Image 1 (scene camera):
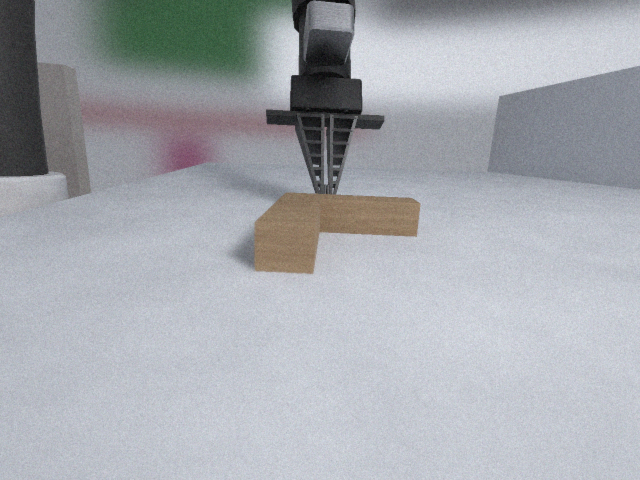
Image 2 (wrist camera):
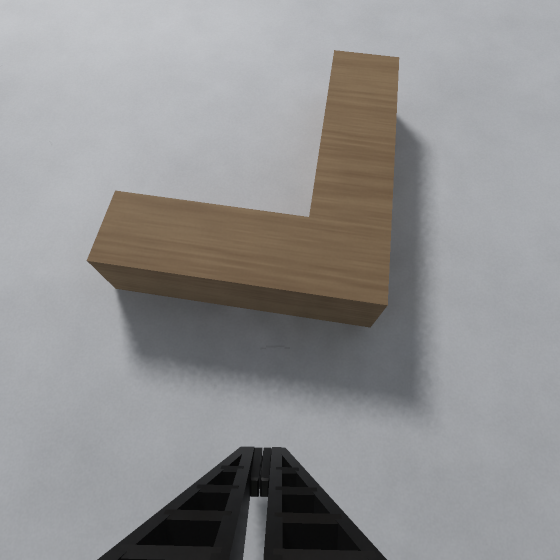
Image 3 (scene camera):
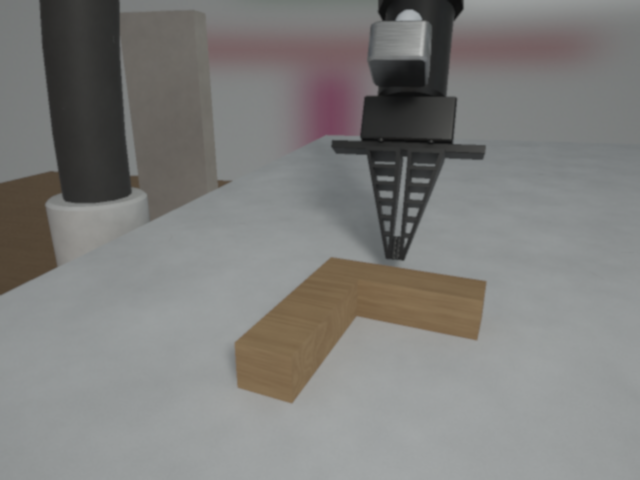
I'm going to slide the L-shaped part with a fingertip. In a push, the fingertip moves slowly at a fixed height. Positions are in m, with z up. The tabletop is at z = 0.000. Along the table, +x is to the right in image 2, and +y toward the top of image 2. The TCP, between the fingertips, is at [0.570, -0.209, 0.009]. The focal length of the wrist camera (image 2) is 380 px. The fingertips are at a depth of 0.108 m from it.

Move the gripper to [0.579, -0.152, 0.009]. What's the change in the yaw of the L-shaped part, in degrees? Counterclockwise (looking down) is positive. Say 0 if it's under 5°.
0

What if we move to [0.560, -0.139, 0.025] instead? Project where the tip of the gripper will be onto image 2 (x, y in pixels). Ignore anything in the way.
[232, 216]

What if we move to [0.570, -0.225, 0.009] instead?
[261, 523]
